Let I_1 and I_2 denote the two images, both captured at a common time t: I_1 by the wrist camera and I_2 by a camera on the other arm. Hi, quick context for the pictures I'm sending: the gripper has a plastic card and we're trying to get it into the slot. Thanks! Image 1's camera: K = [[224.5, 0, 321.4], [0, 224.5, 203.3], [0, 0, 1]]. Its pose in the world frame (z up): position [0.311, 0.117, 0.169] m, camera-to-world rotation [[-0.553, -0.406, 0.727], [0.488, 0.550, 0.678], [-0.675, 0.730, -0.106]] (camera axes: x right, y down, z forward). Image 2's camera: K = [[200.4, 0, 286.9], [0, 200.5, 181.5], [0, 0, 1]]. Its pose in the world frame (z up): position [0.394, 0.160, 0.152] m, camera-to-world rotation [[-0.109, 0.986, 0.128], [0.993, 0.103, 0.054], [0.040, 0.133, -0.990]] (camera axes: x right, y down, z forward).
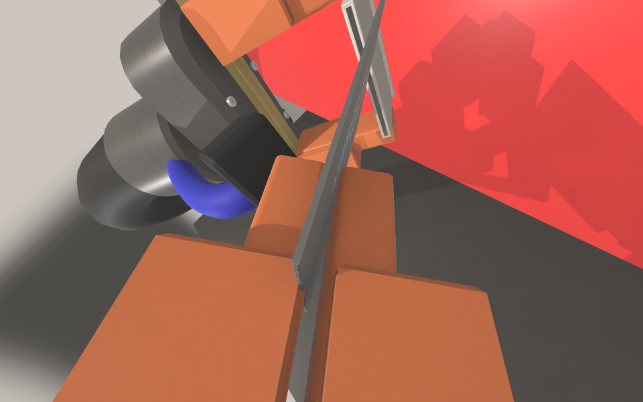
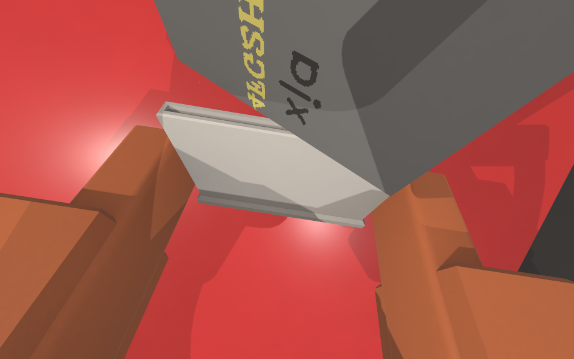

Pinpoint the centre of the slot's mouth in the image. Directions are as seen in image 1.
(371, 84)
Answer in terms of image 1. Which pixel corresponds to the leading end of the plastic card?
(368, 73)
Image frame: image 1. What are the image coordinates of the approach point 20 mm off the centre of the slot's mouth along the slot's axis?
(368, 114)
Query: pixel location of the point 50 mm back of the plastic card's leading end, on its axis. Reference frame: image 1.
(340, 168)
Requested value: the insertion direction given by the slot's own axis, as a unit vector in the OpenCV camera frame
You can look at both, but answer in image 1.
[0.18, -0.82, 0.54]
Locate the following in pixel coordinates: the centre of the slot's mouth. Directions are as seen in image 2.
(297, 128)
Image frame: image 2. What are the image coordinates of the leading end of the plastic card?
(271, 118)
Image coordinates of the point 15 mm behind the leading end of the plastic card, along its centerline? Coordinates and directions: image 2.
(273, 40)
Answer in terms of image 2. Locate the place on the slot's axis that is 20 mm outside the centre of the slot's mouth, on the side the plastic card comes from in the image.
(319, 10)
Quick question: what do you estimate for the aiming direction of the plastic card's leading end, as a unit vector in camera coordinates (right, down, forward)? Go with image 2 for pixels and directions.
[-0.09, 0.44, 0.89]
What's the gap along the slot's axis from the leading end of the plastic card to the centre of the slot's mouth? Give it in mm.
1.4 mm
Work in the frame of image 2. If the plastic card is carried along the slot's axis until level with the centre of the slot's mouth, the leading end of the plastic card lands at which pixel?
(271, 123)
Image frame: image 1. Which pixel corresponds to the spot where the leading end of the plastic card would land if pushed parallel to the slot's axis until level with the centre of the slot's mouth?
(368, 71)
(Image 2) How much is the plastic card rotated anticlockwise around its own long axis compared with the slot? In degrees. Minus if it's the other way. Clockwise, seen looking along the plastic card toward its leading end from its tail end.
-29
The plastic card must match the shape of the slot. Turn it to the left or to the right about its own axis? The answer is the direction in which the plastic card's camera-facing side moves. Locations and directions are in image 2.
Right
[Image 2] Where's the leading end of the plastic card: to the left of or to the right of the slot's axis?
Left
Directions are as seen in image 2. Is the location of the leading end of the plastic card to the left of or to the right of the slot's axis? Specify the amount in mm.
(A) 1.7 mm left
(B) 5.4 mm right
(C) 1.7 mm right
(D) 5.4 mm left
D
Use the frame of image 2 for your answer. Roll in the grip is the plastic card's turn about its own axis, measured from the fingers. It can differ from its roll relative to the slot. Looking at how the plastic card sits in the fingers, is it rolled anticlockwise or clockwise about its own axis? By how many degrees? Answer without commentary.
Anticlockwise, 2°
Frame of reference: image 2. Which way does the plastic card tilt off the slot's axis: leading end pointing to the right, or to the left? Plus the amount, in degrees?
0°
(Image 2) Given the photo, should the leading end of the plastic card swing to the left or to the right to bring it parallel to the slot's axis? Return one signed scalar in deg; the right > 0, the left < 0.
0
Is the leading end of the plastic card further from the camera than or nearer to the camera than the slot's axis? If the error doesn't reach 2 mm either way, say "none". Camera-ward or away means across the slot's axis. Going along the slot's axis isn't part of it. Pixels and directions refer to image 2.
none
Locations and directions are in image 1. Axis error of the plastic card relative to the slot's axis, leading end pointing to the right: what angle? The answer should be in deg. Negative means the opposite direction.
5
